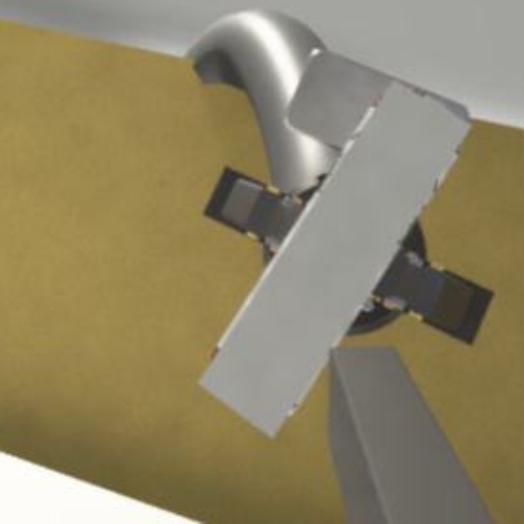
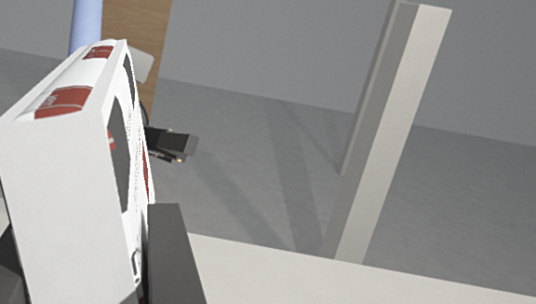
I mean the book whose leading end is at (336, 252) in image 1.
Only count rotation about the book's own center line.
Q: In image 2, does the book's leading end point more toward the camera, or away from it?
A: away
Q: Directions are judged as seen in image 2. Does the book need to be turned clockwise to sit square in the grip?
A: yes
